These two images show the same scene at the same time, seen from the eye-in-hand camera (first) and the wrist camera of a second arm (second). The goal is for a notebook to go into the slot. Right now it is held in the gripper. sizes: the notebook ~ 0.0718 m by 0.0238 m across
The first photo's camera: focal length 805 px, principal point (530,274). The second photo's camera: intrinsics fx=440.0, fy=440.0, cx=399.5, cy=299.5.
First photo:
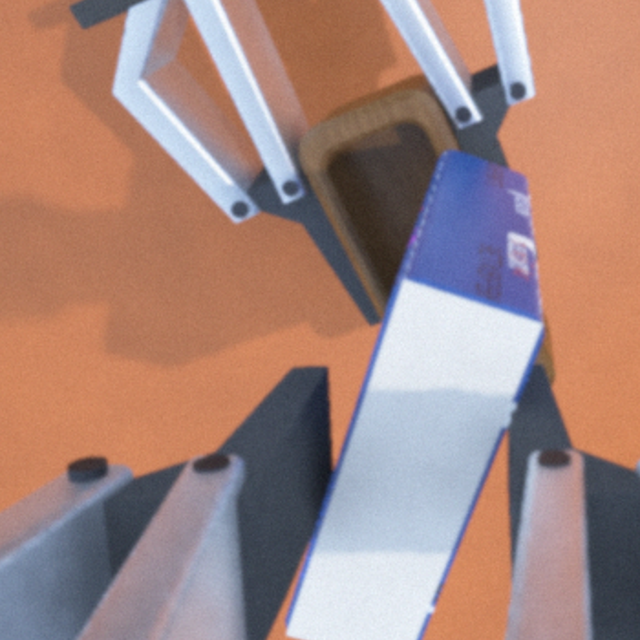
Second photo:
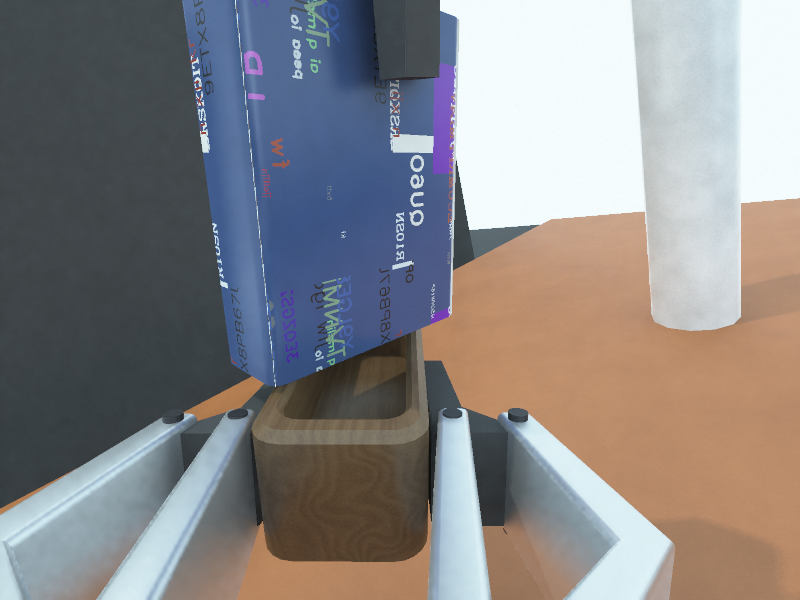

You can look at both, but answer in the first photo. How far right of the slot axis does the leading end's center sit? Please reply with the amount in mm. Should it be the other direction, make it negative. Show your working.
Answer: Leading end at (444,285), slot at (430,268)
Gap along the axis ≈ 1.8 mm
Pushed straight in, it lands at (445,282)
Its miss has a component of 17.7 px right
Scale that way ≈ 3.73 px/mm
Offset = 17.7 / 3.73 = 4.7 mm
Answer: 4.7

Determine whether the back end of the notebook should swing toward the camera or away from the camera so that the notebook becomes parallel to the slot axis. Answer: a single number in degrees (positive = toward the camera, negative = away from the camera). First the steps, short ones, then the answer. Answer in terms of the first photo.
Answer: If it were straight, the notebook would be seen about 22° from end-on
It's seen about 22° from end-on
Its back end leans 22 - 22 = 0°
Answer: 0

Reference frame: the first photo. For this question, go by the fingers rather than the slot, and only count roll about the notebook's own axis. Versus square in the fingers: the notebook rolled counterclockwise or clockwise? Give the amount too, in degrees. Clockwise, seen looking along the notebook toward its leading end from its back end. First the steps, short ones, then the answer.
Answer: Across its leading end, its midline runs from (402,271) to (486,298)
Square in the fingers, that would run from (400,285) to (489,285)
So it's rolled about 19° clockwise
Answer: 19° clockwise

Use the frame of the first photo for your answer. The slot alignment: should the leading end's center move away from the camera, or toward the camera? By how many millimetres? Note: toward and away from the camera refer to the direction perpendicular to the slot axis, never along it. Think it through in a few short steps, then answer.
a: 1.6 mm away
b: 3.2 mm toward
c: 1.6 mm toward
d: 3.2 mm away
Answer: The first photo: leading end at (444,285), slot at (430,268)
The second photo: leading end at (354,335), slot at (359,347)
Let g be the gap along the axis, d the offset away from the first photo's camera, and s the offset to the right in the first photo
s ≈ 4.7 mm
In the first photo it looks 3.5 mm out along the axis: 0.36 g + 0.93 d - 0.03 s = 3.5
In the second photo it looks 3.8 mm out along the axis: 0.92 g + 0.29 d + 0.26 s = 3.8
Solving: g = 1.8 mm, d = 3.2 mm
Answer: b

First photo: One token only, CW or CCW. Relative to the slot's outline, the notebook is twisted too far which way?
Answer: CW

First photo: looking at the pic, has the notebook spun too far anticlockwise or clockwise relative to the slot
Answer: clockwise
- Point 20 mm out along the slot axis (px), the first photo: (423,297)
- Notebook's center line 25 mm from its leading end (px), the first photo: (437,323)
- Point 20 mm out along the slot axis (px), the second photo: (356,283)
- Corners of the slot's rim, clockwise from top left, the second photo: (333,308), (406,308), (405,416), (276,415)
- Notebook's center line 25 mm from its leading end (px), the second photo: (351,256)
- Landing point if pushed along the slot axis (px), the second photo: (354,340)
